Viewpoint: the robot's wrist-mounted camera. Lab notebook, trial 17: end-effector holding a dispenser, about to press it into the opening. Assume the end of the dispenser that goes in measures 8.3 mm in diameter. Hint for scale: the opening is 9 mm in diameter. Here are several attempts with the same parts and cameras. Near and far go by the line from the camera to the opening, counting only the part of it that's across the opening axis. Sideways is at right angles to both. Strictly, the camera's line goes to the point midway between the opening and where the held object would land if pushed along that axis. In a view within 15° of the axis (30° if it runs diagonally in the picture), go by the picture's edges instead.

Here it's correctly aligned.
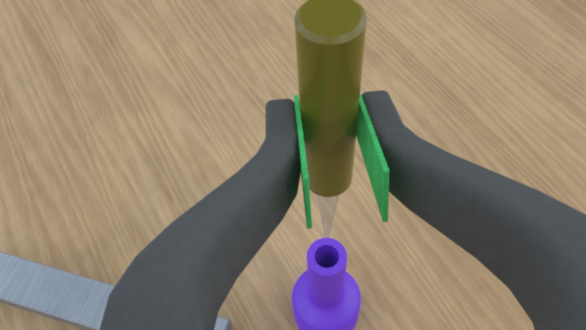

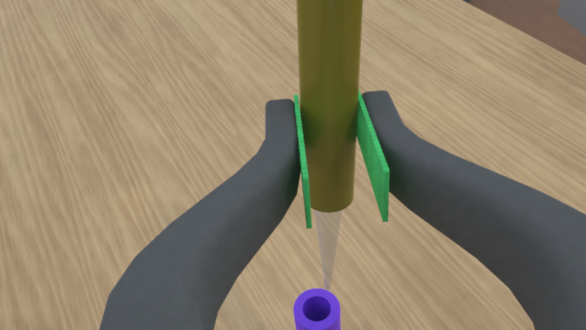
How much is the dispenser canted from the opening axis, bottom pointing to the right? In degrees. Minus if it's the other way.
-2

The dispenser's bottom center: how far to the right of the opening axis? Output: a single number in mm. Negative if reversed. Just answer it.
4

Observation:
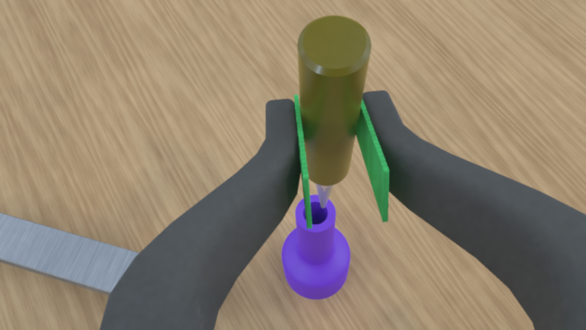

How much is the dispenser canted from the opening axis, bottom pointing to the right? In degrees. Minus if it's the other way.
-1

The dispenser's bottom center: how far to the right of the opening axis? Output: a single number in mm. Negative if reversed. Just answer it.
3

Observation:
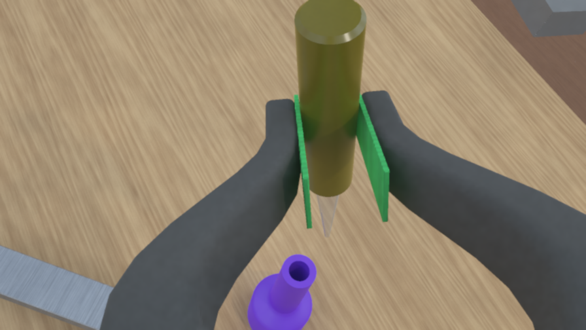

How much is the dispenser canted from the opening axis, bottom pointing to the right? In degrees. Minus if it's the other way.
12

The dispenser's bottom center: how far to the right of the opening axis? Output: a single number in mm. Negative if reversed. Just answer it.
3

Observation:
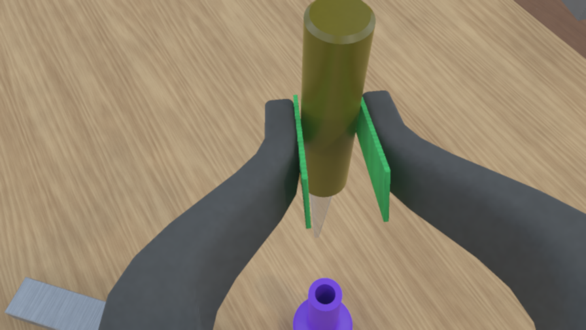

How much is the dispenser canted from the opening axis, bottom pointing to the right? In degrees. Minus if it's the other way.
-2

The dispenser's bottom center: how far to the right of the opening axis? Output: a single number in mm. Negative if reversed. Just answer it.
-5

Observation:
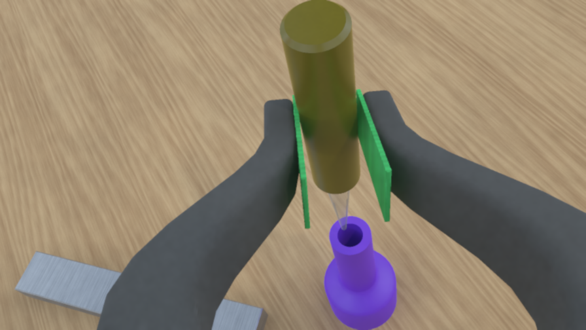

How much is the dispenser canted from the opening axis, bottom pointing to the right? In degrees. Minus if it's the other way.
-2

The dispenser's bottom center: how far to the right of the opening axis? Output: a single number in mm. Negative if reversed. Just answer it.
-2

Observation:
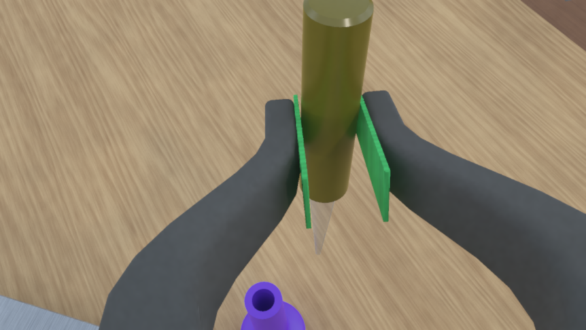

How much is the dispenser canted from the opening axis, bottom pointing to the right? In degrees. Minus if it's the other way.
-4

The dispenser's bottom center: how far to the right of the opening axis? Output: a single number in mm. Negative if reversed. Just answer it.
22

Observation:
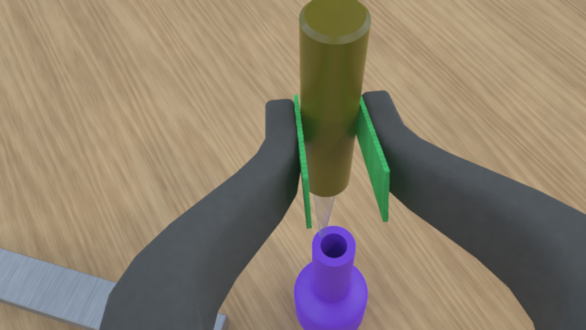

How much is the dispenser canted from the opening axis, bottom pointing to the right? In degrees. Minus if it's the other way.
-1

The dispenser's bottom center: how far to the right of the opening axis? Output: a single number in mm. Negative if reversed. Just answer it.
-4
